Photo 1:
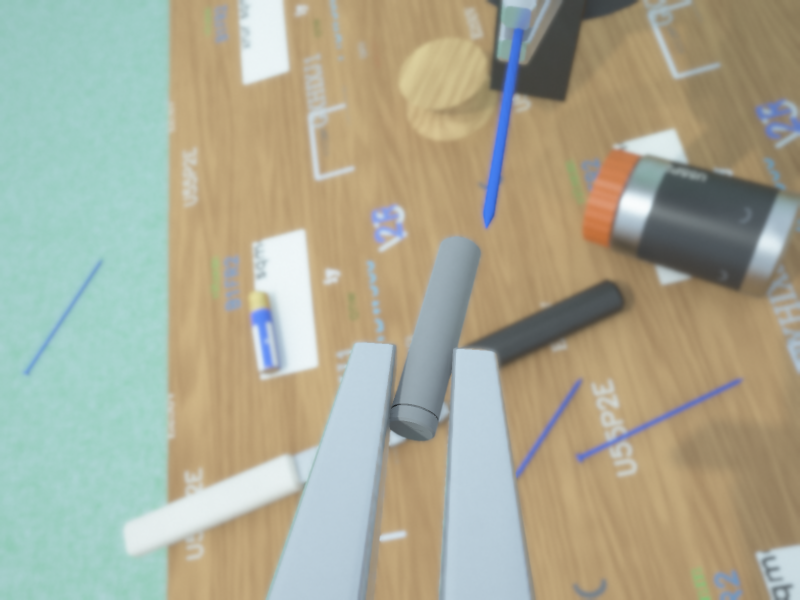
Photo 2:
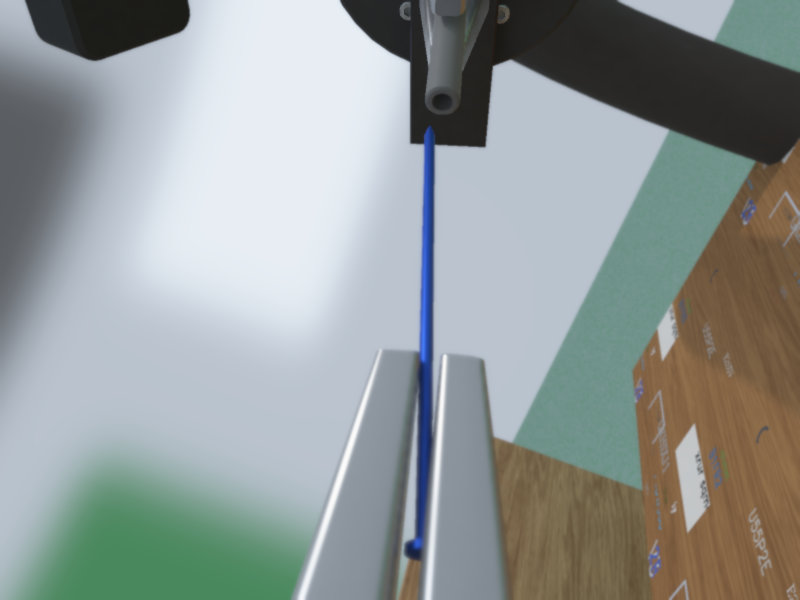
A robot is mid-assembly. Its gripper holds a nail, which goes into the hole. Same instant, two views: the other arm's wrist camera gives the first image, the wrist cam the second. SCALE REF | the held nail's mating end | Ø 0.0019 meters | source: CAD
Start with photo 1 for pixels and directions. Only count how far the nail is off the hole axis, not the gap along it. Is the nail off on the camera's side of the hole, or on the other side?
the camera's side

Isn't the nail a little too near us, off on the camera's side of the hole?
Yes

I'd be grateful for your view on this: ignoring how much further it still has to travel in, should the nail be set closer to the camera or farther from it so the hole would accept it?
farther

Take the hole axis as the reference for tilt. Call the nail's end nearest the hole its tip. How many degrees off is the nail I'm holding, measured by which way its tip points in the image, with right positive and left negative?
4°

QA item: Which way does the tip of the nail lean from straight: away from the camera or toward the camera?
The tip leans 4° toward the camera.

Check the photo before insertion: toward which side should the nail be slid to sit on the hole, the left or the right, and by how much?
The left, 3 mm

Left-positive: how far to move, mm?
3 mm

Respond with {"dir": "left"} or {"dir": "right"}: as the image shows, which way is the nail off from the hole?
{"dir": "right"}
